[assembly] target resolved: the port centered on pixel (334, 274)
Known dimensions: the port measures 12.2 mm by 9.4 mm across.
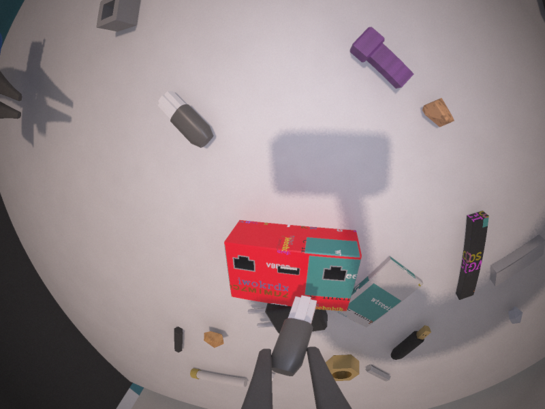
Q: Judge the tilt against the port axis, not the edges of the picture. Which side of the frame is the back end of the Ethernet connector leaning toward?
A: Left
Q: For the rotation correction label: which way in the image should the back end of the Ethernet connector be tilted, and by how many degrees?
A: Right, 8°
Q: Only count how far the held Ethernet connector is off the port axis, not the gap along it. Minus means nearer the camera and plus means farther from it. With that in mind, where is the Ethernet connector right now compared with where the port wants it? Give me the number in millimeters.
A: +7.3 mm
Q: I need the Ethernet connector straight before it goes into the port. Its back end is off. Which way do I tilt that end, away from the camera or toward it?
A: Toward the camera.
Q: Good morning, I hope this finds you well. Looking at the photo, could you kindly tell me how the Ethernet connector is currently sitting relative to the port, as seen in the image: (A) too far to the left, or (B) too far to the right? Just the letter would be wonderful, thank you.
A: A
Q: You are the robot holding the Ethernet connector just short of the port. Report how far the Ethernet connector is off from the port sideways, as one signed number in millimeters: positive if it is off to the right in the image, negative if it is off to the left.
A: -15.1 mm
